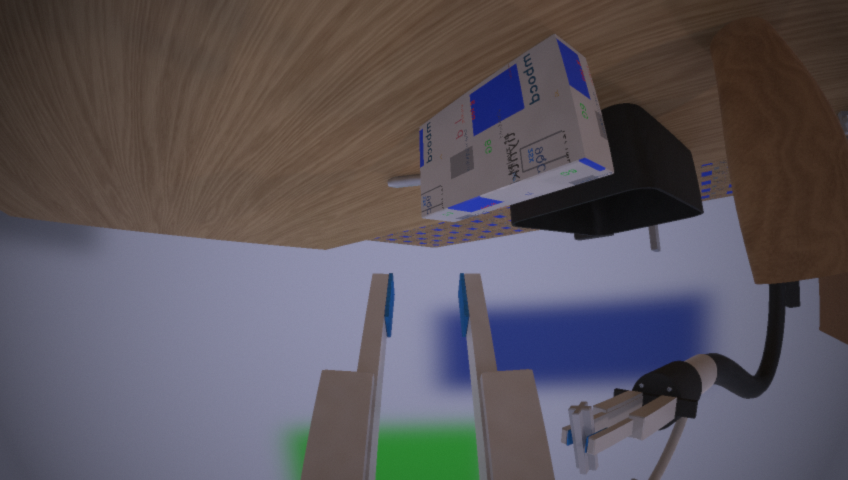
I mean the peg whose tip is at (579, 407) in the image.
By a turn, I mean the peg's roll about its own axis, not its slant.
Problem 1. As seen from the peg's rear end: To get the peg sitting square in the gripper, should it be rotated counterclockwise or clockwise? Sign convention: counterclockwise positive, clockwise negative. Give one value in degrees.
18
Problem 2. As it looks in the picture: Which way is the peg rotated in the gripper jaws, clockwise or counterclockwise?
counterclockwise
